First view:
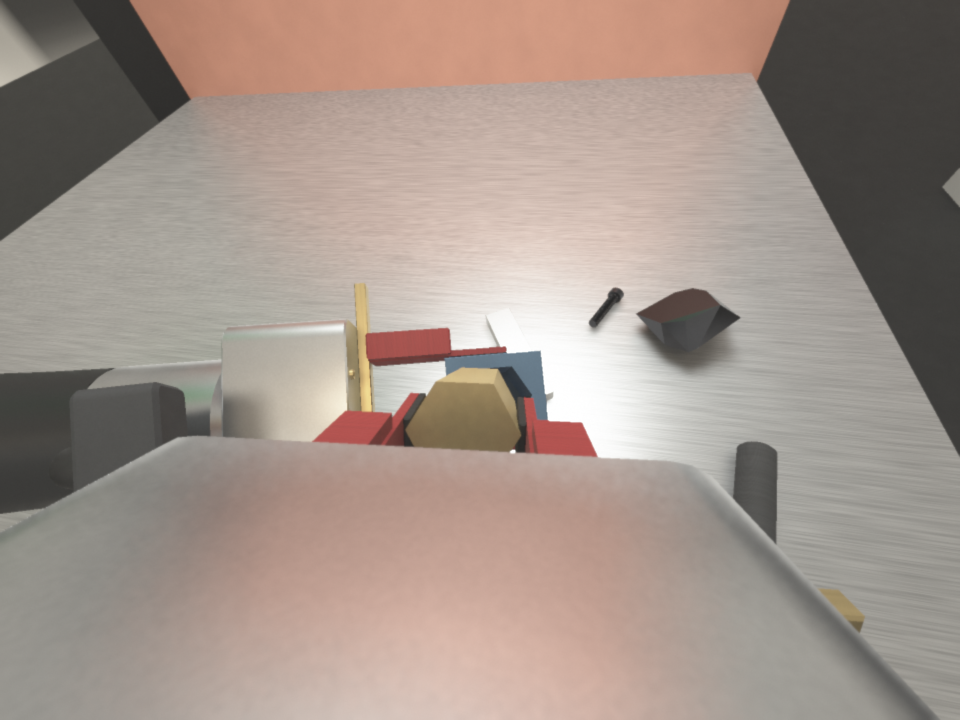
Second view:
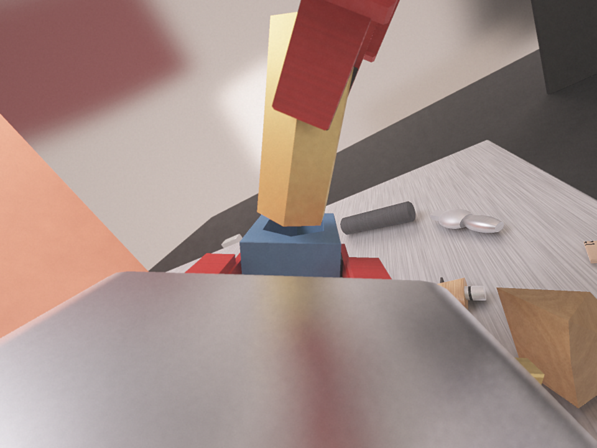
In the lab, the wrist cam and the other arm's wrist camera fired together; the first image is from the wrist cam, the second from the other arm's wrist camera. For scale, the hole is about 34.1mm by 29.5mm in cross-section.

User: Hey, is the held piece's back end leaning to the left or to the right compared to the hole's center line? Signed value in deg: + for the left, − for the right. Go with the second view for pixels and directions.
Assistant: -8
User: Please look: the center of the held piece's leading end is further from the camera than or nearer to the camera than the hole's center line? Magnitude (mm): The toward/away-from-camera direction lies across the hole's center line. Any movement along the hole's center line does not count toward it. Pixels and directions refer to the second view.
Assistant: 9.4 mm nearer
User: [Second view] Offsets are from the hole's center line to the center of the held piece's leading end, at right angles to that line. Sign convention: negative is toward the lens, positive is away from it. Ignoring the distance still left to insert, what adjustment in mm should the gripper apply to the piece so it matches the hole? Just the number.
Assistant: 9.4
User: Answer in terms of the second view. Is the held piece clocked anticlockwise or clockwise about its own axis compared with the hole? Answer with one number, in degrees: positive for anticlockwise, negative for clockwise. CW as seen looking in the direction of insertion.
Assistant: -7
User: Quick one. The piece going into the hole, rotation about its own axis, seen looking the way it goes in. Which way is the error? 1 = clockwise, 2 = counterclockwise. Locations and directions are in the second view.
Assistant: 1
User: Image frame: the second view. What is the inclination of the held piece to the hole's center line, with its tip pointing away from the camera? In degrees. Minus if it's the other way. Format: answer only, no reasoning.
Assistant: +8
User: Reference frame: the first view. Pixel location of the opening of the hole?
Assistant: (497, 398)
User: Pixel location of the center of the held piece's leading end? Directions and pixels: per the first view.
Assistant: (478, 399)
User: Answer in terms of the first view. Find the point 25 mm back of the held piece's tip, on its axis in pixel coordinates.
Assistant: (474, 408)
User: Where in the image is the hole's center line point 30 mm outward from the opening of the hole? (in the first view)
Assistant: (504, 395)
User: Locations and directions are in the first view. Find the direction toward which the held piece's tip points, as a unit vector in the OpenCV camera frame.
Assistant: [0.06, -0.04, 1.00]
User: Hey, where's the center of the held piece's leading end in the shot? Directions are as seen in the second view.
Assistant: (292, 211)
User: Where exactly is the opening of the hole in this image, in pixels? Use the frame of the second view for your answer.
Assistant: (294, 224)
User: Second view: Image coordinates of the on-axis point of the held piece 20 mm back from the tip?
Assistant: (298, 169)
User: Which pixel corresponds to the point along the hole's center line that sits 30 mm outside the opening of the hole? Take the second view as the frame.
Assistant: (293, 164)
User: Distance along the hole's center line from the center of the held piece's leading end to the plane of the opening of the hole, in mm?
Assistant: 9.4 mm
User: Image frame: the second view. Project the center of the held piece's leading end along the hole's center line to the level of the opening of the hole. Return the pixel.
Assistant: (292, 231)
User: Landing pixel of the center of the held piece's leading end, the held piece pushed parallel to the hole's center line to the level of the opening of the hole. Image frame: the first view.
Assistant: (477, 399)
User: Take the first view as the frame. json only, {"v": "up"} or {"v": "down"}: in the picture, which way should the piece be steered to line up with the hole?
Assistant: {"v": "up"}
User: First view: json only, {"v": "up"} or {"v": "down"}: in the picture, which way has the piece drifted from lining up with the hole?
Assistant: {"v": "down"}
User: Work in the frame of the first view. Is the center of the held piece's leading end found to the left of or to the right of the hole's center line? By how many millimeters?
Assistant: 9.4 mm left
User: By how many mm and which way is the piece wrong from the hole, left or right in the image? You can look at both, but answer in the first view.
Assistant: 9.4 mm left
